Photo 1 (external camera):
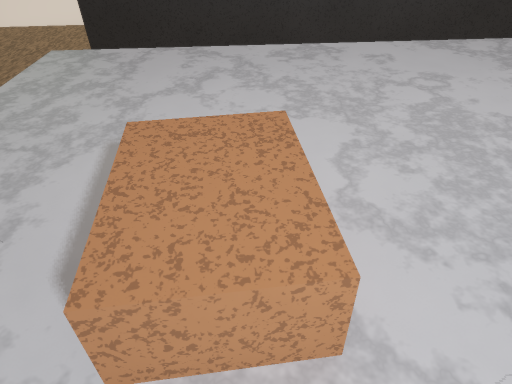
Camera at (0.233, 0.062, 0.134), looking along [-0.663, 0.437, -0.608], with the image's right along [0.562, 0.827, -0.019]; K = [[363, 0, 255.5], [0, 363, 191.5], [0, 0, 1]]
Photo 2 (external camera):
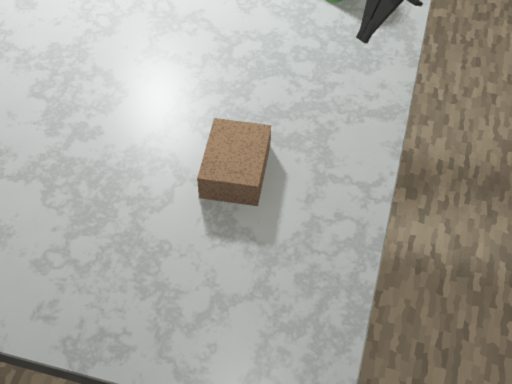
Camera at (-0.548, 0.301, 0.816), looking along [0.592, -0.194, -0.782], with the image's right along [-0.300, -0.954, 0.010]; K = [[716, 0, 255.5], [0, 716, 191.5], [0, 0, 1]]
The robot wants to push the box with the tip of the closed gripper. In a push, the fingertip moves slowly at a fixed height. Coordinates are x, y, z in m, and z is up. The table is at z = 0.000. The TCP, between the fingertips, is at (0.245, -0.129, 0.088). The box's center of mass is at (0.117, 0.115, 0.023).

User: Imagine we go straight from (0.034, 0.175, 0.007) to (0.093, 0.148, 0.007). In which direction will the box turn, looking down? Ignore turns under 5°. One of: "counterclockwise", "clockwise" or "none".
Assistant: clockwise
